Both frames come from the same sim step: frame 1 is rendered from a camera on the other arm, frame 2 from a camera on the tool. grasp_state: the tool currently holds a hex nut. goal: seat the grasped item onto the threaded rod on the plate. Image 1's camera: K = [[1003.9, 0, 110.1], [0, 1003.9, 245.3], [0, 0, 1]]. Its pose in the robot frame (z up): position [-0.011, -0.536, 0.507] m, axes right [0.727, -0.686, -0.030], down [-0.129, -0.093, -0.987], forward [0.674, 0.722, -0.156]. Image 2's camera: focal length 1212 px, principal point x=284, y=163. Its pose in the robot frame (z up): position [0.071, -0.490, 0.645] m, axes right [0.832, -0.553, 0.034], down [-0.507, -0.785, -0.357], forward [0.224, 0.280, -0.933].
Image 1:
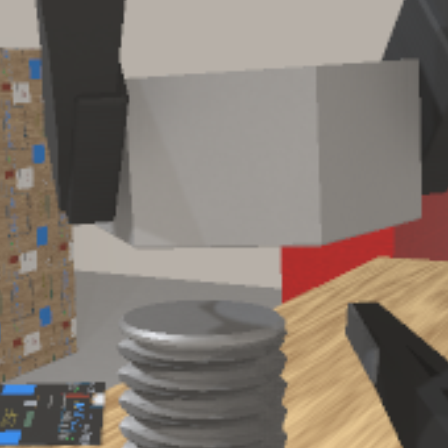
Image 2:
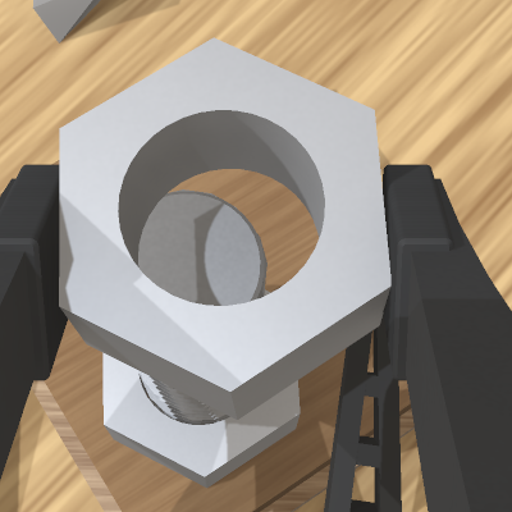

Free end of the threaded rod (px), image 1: x=201, y=316
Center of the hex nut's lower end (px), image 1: x=250, y=222
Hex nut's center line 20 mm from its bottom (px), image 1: x=244, y=73
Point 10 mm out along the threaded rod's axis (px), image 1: x=200, y=245
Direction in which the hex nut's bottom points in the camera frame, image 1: [0.07, 0.98, 0.16]
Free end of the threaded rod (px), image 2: x=185, y=264
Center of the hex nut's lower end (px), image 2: x=229, y=254
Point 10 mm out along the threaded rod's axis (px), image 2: x=182, y=243
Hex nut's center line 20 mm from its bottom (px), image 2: x=221, y=206
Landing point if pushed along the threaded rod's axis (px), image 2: x=230, y=280
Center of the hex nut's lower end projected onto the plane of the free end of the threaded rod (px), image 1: x=251, y=316
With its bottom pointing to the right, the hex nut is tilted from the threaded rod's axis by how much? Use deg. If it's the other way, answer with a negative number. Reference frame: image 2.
2
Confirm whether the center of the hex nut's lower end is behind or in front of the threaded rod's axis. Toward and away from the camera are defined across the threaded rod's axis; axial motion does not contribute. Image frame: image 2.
In front
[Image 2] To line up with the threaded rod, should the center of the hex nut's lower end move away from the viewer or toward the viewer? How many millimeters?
Away, 3.0 mm
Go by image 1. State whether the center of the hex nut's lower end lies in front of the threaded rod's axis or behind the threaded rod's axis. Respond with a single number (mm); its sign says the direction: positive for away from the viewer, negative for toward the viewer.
-0.4
